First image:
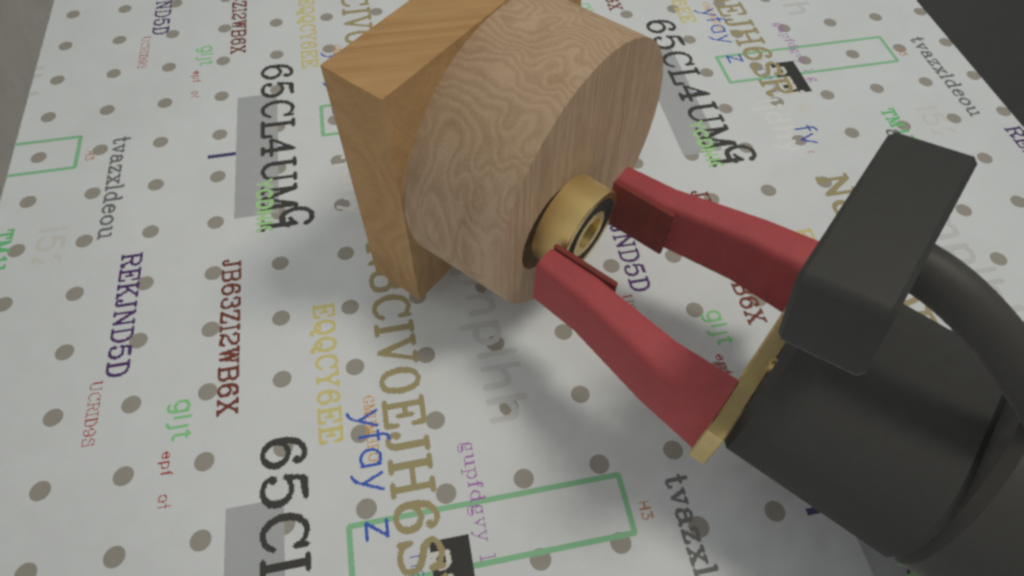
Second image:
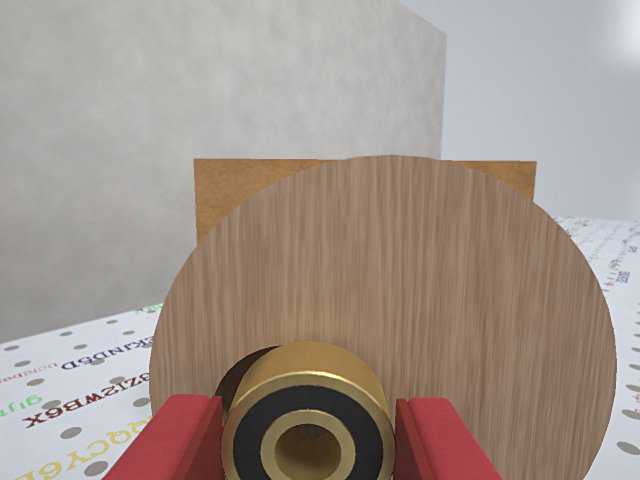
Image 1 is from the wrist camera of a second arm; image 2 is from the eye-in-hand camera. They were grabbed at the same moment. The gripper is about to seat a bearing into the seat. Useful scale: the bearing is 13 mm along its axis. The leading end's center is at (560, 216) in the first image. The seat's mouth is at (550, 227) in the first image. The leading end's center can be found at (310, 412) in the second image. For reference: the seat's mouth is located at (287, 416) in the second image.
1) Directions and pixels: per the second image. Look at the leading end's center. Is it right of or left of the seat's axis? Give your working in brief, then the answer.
Leading end at (310, 412), seat at (287, 416)
Gap along the axis ≈ 0.8 mm
Pushed straight in, it lands at (310, 410)
Its miss has a component of 22.2 px right
Scale that way ≈ 4.16 px/mm
Offset = 22.2 / 4.16 = 5.3 mm
Answer: right
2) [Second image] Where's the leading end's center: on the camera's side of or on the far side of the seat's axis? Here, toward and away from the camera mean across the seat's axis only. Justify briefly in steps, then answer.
The second image: leading end at (310, 412), seat at (287, 416)
The first image: leading end at (560, 216), seat at (550, 227)
Let g be the gap along the axis, d the offset away from the second image's camera, and s the offset to the right in the second image
s ≈ 5.3 mm
In the second image it looks -1.5 mm out along the axis: 0.57 g + 0.82 d - 0.04 s = -1.5
In the first image it looks 1.2 mm out along the axis: 0.95 g + 0.25 d + 0.2 s = 1.2
Solving: g = 0.7 mm, d = -2.0 mm
Answer: camera's side
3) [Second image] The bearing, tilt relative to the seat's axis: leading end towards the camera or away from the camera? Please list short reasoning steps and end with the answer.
Leading end at (310, 412)
10 mm back along its center line: (308, 442)
If it were straight, that would be at (309, 441)
The difference has a component of 1.2 px away from the camera
At about 4.28 px/mm, that's 1.2 / 4.28 = 0.3 mm
Its rear end leans asin(0.3 / 10) = 2° that way, so its leading end points towards the camera
Answer: towards
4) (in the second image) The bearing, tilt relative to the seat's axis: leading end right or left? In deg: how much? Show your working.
Leading end at (310, 412)
10 mm back along its center line: (308, 442)
If it were straight, that would be at (309, 441)
The difference has a component of 0.9 px left
At about 4.71 px/mm, that's 0.9 / 4.71 = 0.2 mm
Its rear end leans asin(0.2 / 10) = 1° that way, so its leading end points right
Answer: right, 1°
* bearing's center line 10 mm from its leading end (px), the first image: (582, 229)
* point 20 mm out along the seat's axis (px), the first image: (594, 253)
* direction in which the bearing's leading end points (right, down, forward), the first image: [-0.79, -0.53, 0.31]
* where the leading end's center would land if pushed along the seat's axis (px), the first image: (559, 215)
